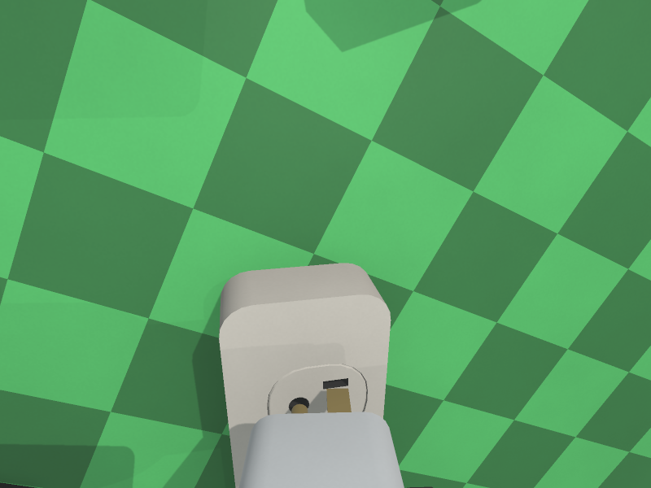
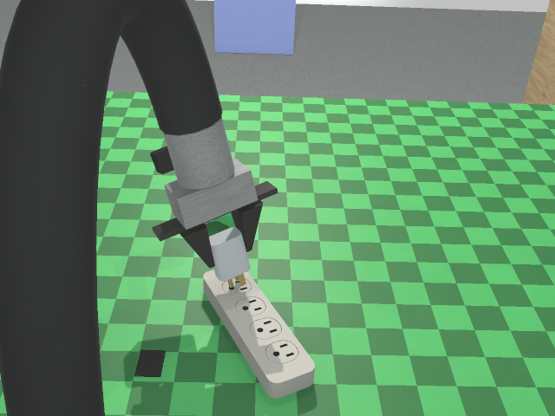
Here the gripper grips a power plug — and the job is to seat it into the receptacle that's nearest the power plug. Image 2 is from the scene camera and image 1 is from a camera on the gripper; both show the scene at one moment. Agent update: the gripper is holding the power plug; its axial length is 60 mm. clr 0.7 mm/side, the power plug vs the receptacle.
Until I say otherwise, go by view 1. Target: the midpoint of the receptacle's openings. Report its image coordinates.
[318, 402]
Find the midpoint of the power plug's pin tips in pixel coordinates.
[320, 409]
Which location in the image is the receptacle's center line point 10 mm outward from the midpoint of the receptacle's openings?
[325, 428]
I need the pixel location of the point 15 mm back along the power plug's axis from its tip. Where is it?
[320, 445]
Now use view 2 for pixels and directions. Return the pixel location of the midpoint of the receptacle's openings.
[236, 286]
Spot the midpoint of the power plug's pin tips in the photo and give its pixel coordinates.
[236, 284]
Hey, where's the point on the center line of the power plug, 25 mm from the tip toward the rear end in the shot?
[231, 265]
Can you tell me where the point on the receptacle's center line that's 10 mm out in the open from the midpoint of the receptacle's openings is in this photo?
[236, 279]
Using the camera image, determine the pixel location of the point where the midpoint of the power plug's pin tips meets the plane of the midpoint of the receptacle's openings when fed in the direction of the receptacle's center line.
[236, 286]
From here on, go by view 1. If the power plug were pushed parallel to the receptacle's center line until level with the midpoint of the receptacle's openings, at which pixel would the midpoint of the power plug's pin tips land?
[318, 402]
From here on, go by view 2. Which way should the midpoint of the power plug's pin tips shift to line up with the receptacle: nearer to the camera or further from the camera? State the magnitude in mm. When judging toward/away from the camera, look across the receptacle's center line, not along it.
0 mm
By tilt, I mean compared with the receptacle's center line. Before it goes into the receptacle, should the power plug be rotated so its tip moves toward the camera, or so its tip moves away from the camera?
It should be rotated so its tip moves away from the camera.
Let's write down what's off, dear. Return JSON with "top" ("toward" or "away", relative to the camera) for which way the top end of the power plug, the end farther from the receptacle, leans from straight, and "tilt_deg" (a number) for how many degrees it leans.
{"top": "away", "tilt_deg": 4}
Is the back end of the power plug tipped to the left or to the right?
left
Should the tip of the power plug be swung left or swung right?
It should be swung left.
